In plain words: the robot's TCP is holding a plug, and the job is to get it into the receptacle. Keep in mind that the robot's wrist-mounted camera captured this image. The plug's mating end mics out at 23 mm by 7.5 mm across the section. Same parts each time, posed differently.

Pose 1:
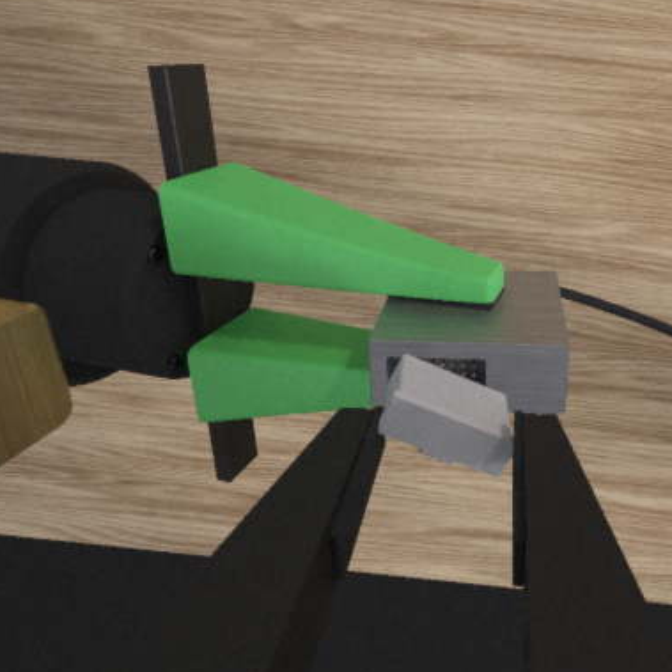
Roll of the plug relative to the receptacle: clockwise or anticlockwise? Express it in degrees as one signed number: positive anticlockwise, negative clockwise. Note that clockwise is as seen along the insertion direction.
-27

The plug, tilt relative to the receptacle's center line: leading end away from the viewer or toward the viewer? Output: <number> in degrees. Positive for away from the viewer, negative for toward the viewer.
1

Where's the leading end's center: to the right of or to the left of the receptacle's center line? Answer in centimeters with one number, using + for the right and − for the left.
0.32
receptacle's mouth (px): [436, 373]

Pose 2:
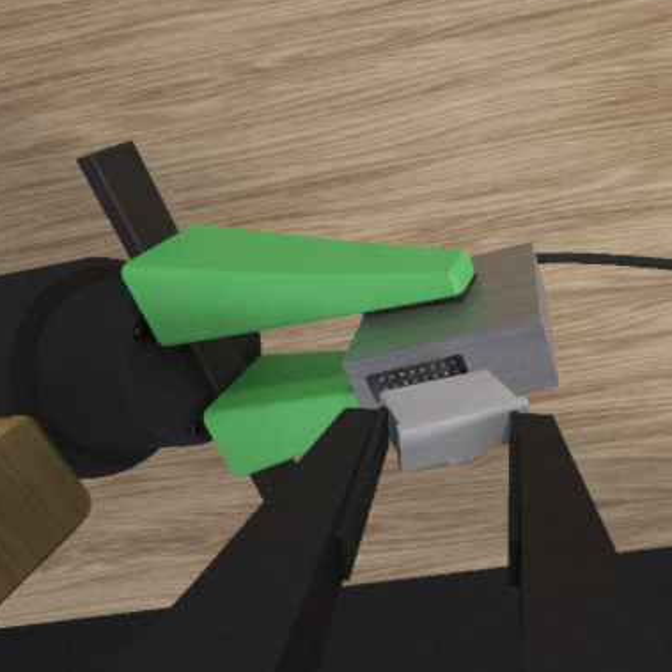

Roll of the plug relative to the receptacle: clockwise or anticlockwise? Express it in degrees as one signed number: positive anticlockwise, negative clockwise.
-17

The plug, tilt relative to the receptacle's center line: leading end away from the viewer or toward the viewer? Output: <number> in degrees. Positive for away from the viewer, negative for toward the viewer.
14

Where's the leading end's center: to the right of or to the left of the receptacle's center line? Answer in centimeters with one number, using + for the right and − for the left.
0.46
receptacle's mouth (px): [418, 379]

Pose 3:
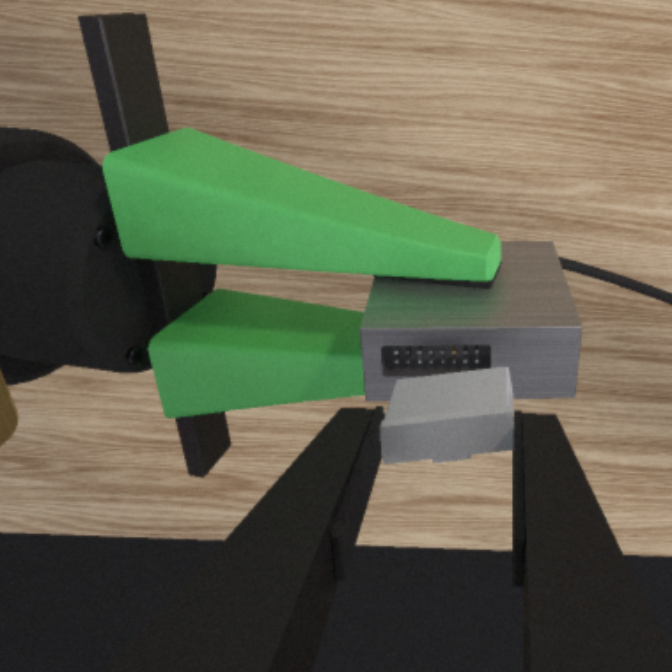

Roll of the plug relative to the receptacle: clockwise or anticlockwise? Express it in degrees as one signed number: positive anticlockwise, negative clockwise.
10

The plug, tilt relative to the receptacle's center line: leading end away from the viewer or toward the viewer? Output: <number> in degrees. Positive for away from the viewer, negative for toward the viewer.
4

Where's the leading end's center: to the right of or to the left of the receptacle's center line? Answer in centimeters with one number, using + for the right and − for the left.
0.40
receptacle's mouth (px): [436, 361]

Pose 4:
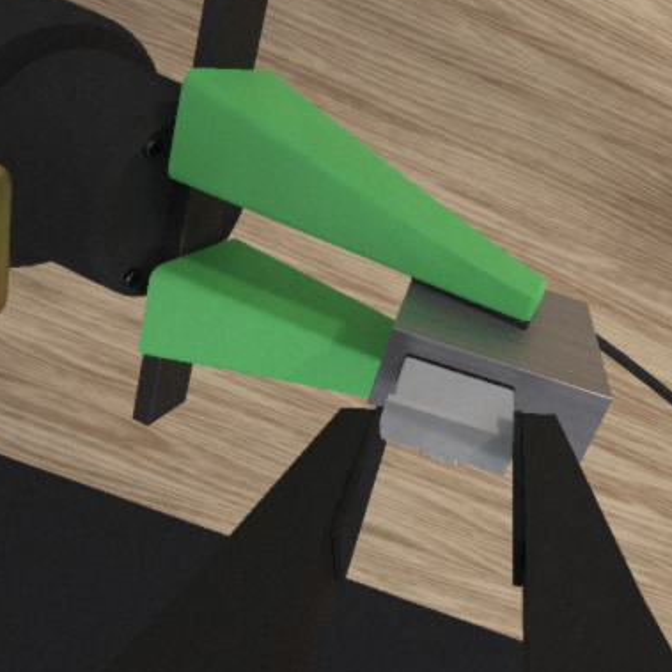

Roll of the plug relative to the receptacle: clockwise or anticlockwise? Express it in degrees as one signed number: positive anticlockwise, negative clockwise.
0

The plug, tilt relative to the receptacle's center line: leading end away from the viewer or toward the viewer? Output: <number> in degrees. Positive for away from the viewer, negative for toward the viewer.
0

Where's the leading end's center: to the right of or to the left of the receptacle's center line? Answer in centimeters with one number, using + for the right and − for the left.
0.00
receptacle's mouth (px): [455, 385]

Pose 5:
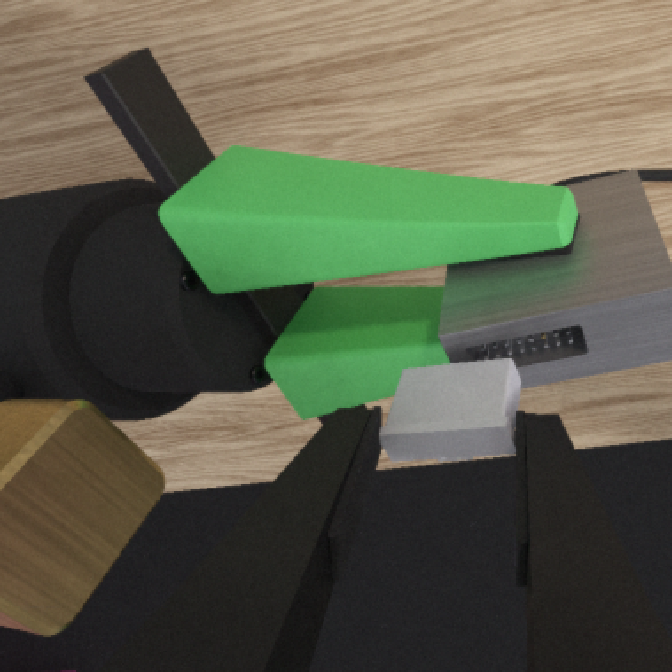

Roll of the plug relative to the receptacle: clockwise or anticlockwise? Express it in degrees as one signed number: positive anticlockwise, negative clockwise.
0

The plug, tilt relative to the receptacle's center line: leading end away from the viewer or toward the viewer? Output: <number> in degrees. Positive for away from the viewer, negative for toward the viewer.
-3

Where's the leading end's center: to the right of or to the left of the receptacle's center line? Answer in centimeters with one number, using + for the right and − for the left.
-1.28
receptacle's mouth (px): [526, 350]

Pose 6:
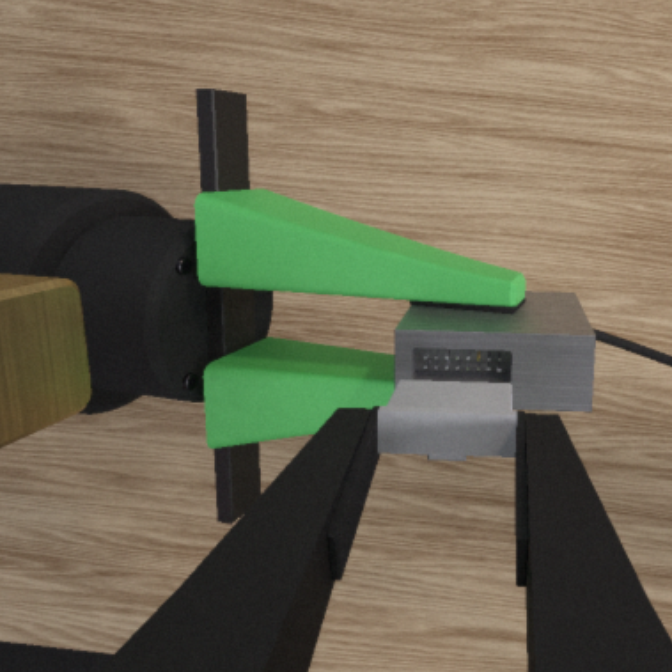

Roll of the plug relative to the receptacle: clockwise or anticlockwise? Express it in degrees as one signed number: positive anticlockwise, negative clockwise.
0

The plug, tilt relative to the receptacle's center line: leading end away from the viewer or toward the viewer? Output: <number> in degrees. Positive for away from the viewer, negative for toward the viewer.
0

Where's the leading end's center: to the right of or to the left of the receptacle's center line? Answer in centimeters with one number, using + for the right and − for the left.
0.00
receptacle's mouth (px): [461, 365]

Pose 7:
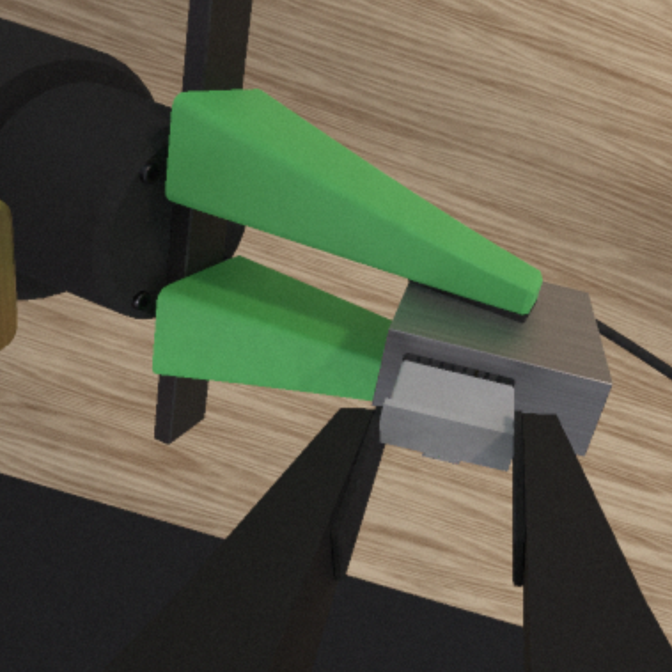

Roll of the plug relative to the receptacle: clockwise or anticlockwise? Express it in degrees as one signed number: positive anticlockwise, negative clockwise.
0

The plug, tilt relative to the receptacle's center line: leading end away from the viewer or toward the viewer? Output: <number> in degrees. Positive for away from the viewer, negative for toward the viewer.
0

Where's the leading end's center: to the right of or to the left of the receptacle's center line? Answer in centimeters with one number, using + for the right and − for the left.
0.00
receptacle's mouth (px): [456, 382]

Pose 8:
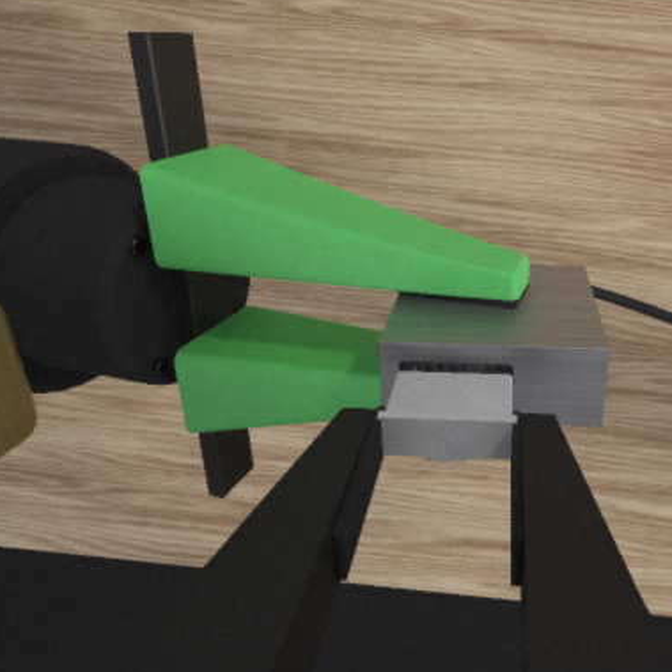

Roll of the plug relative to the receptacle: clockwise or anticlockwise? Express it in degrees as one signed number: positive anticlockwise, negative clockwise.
0

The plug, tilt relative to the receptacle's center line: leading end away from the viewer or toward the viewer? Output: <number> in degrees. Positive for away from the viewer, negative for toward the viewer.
0

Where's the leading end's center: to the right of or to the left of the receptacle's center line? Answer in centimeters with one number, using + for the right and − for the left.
0.00
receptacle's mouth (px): [456, 379]
